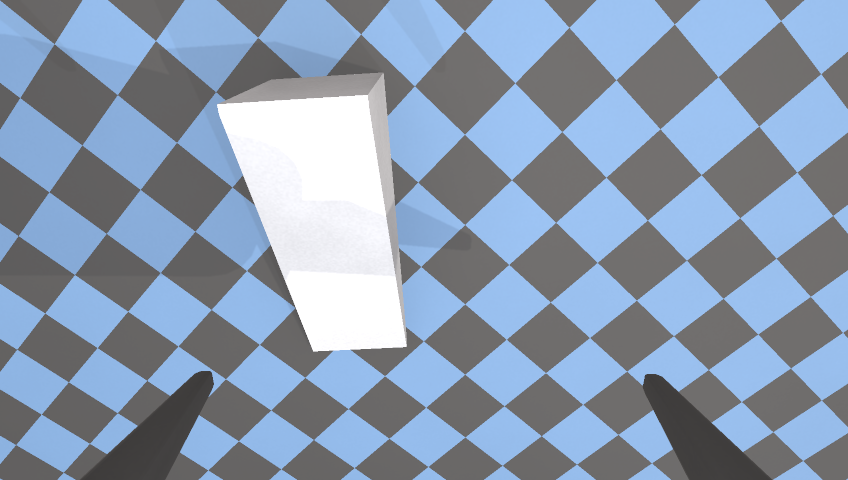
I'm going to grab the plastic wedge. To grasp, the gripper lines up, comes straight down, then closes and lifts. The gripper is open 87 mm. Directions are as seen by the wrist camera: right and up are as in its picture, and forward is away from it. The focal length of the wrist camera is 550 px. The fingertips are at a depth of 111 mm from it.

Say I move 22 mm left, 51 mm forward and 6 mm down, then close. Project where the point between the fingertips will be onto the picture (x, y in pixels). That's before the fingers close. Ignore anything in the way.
[350, 356]

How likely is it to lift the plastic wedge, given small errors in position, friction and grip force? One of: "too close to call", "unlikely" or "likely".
unlikely

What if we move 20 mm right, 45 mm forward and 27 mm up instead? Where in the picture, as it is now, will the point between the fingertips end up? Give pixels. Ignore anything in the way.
[497, 244]

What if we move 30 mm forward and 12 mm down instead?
[426, 395]

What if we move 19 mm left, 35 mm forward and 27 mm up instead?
[355, 244]
